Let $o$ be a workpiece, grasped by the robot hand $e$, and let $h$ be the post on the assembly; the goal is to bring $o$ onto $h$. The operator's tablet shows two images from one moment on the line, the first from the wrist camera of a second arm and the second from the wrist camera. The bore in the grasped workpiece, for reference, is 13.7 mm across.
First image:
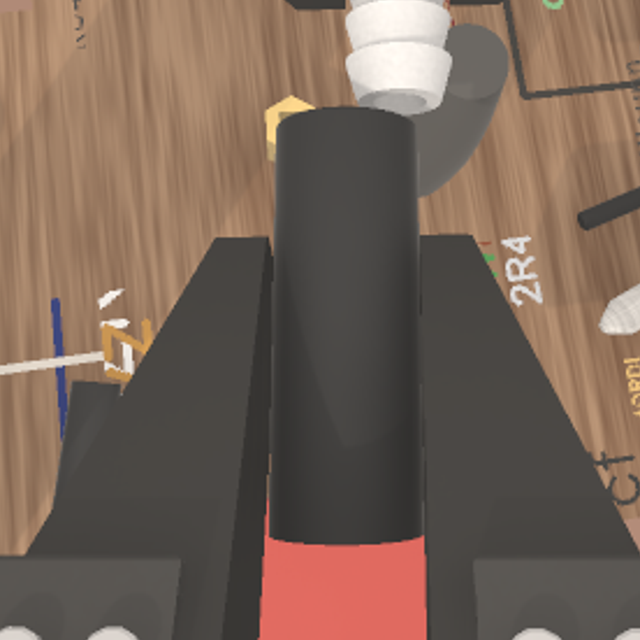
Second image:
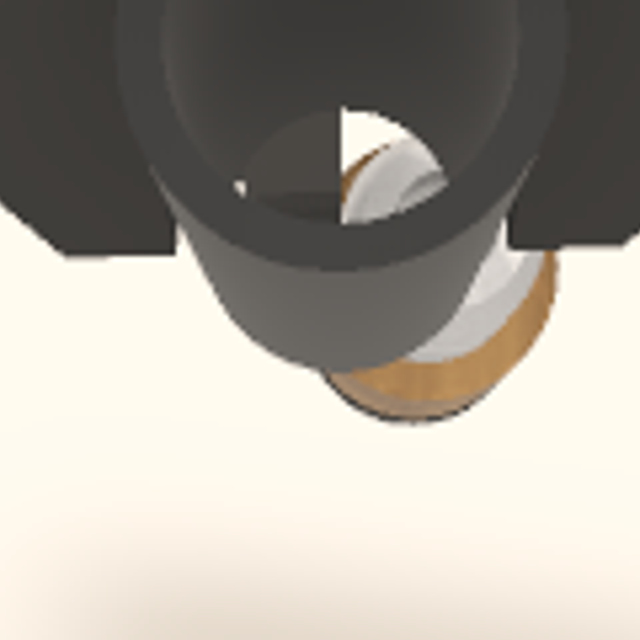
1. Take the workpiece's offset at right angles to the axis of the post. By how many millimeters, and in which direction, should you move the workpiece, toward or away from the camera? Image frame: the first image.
0.7 mm toward the camera

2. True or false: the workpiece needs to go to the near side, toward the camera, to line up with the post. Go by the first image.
True

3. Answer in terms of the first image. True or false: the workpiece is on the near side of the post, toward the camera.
False

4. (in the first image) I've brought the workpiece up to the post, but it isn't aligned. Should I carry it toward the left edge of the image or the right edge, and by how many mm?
The right edge, 6.5 mm

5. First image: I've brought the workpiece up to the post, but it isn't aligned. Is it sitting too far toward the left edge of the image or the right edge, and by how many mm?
The left edge, 6.5 mm
